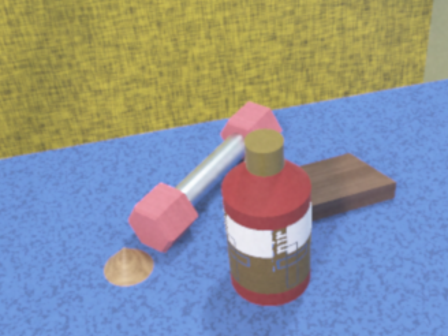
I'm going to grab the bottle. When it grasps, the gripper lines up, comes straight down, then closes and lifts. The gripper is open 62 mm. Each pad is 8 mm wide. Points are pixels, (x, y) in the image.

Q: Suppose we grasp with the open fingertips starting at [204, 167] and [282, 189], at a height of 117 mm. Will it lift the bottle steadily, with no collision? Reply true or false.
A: false
